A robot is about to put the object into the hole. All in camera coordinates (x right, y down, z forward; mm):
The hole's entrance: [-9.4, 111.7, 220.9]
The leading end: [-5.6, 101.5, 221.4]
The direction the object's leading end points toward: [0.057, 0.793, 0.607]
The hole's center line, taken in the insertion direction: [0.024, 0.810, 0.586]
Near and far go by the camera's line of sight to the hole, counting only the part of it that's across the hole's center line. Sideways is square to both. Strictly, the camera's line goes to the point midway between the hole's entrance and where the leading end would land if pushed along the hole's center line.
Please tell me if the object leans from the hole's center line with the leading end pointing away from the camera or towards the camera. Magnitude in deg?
Away, 1°
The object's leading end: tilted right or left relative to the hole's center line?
Right
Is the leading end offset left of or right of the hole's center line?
Right
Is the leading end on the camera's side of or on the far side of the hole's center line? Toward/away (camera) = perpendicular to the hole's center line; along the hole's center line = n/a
Far side
